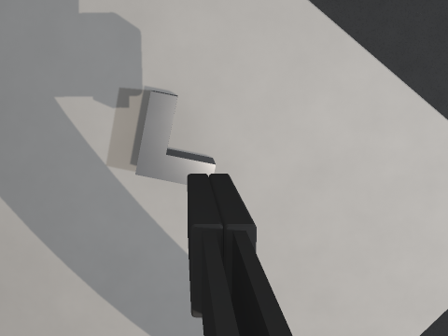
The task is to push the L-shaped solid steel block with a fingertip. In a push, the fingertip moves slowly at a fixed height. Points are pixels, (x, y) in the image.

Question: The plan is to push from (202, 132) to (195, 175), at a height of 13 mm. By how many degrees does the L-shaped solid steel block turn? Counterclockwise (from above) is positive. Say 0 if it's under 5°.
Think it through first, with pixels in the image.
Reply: In the image, it goes mostly down.
The center of mass is at (168, 146).
The push's line passes right of the center of mass.
Pushing down, right of the center of mass, turns it clockwise.
Answer: -32
